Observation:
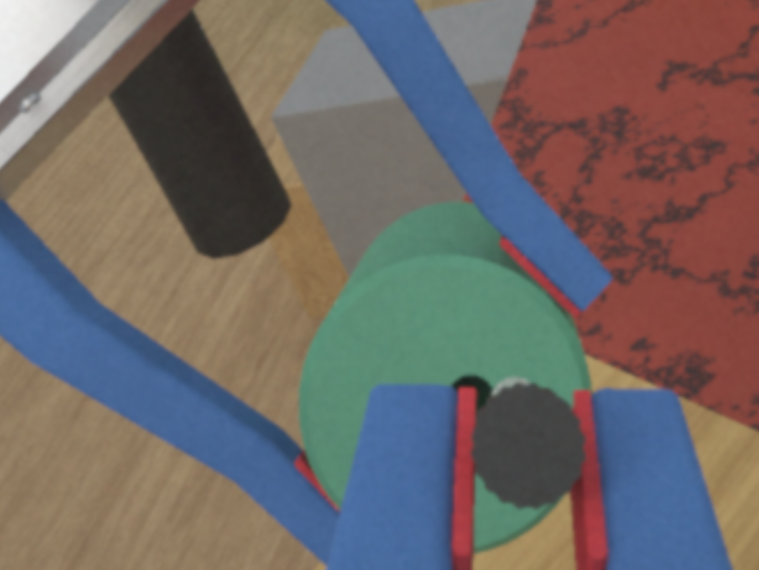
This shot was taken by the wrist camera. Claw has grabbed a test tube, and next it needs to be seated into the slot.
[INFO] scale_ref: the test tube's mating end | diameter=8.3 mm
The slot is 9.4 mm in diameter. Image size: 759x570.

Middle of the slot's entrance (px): [471, 399]
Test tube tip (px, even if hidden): [515, 403]
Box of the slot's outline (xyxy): [446, 374, 495, 424]
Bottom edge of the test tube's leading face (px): [515, 427]
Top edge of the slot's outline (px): [471, 374]
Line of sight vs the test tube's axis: 2°
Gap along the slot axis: 36.2 mm
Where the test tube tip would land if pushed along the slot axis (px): [511, 349]
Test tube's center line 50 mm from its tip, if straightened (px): [524, 521]

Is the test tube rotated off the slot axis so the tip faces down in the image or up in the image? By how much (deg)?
Down, 14°

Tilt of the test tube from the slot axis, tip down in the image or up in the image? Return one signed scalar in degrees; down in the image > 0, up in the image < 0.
14

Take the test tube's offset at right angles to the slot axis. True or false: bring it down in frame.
True

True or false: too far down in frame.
False

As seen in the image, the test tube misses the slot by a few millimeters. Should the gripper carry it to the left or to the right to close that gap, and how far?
To the left, 7.8 mm

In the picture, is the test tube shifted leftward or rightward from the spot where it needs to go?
It's shifted rightward.
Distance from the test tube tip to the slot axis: 12.4 mm
